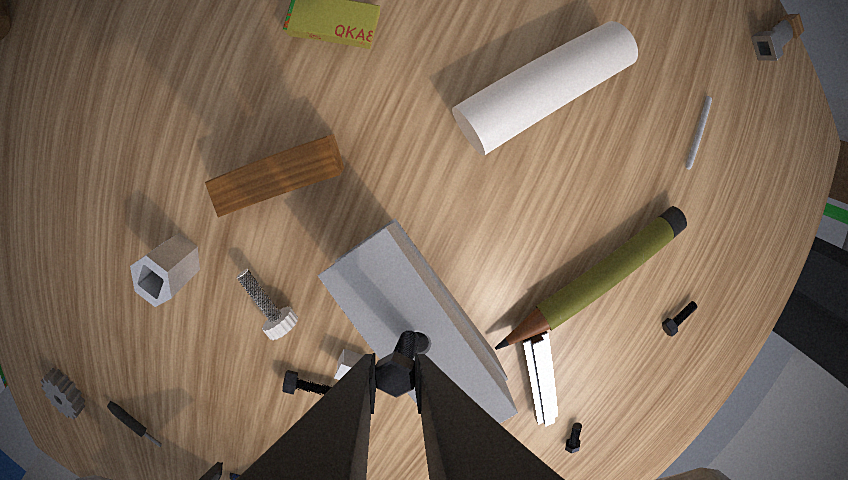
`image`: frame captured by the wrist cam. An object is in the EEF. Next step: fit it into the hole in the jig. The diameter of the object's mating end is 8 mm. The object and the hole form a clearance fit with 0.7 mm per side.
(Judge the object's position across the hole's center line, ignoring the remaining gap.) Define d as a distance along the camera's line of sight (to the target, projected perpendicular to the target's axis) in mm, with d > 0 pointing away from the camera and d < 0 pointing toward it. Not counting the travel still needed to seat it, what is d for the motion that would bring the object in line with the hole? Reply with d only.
2.2

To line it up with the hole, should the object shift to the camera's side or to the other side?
the other side

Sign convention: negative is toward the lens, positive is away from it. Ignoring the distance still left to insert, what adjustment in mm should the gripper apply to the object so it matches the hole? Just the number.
2.2

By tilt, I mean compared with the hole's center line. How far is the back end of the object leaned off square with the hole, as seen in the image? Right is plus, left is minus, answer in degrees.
-5.8°

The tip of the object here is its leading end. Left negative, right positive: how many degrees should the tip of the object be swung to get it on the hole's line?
-5.8°

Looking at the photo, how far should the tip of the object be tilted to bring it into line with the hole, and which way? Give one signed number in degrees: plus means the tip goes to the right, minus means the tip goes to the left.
-5.8°

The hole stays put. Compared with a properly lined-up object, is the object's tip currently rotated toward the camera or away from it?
The tip is rotated 3.0° toward the camera.

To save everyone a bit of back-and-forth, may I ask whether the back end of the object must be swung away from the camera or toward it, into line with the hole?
Toward

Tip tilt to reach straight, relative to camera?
3.0° away from the camera.

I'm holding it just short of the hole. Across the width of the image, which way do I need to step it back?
To the right.

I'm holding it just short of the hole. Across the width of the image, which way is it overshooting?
To the left.

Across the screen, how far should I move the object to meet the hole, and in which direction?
3.2 mm to the right
